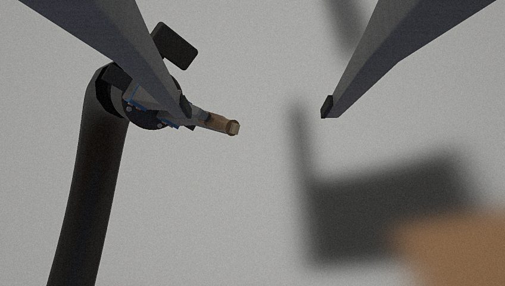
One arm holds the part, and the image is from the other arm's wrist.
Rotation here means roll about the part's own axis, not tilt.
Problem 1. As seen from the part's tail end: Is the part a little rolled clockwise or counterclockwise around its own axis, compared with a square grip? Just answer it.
Clockwise
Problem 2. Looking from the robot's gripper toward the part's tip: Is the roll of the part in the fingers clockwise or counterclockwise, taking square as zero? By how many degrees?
Clockwise, 16 degrees
